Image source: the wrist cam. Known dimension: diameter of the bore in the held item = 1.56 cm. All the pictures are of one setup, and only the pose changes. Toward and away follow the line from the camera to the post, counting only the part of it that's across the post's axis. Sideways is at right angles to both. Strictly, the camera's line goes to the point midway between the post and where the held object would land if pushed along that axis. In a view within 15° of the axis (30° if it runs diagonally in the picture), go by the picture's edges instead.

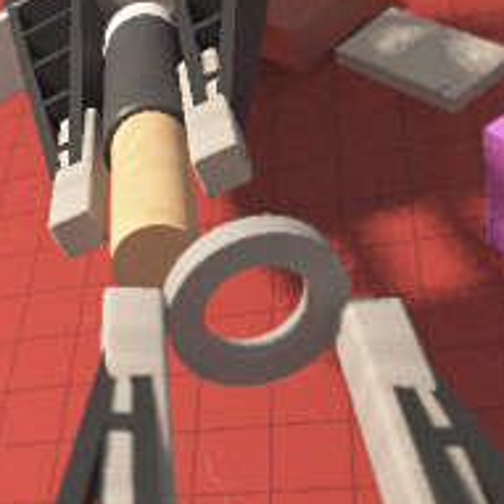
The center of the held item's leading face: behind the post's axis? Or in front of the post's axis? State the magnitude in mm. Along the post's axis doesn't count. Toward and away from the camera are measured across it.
0 mm
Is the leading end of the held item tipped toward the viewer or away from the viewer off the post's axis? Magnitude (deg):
Toward, 2 degrees
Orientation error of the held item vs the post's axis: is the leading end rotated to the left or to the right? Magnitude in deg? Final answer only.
Left, 8 degrees
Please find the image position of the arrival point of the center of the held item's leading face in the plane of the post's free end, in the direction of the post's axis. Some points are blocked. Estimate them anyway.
[241, 250]

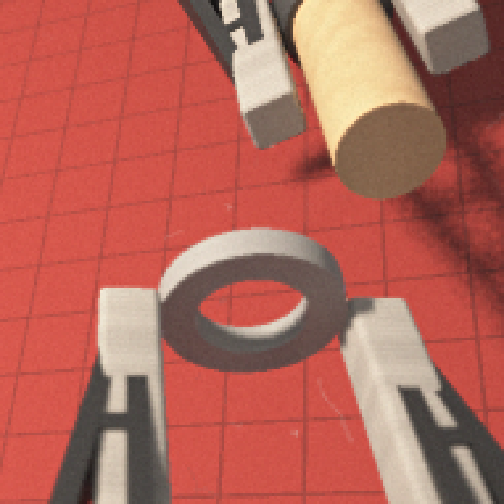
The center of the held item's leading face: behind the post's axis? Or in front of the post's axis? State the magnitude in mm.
Behind, 9 mm
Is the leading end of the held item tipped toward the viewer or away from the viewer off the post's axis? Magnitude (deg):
Toward, 11 degrees
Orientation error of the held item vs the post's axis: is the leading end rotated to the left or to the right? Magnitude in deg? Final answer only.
Right, 4 degrees
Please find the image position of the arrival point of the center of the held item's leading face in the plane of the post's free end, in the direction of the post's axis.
[243, 256]

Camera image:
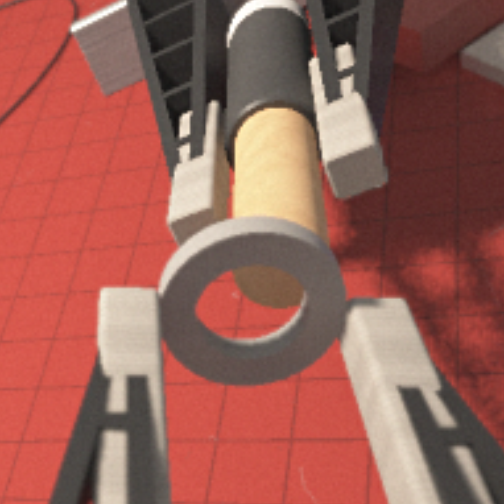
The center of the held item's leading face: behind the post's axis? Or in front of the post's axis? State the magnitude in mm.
In front, 1 mm
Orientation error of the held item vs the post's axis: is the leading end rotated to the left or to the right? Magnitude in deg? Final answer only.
Left, 6 degrees
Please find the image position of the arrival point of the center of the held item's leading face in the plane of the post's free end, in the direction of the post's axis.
[248, 264]

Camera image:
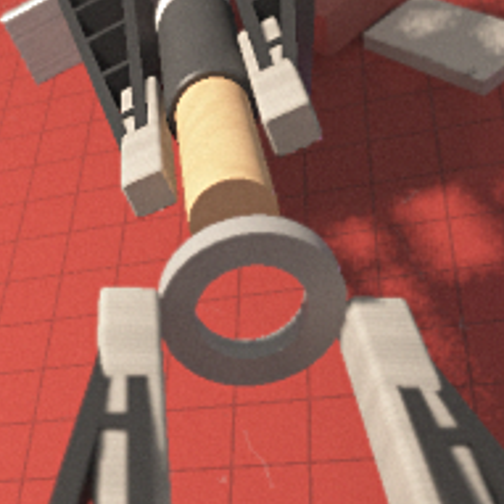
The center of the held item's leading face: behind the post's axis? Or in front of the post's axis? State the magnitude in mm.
0 mm
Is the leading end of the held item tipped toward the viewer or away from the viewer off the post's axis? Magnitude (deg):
0 degrees
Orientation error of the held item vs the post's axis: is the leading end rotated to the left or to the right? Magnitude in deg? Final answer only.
0 degrees
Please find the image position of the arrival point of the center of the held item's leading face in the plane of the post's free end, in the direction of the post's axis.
[233, 219]

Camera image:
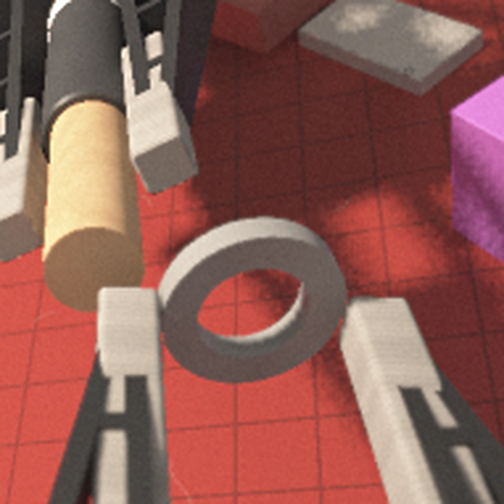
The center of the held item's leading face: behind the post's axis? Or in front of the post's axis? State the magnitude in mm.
Behind, 6 mm
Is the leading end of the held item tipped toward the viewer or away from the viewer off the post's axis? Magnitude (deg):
Toward, 4 degrees
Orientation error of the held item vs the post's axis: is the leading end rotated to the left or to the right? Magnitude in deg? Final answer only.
Left, 5 degrees
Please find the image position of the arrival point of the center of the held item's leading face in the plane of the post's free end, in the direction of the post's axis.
[244, 287]

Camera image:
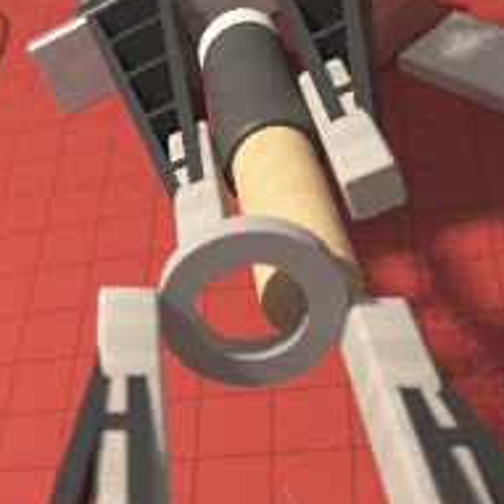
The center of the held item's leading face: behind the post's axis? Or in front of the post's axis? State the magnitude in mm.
In front, 4 mm
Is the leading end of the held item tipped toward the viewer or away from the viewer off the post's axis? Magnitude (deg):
Away, 2 degrees
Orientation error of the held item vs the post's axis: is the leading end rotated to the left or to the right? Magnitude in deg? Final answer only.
Right, 4 degrees
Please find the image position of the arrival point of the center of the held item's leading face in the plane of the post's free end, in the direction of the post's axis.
[249, 290]
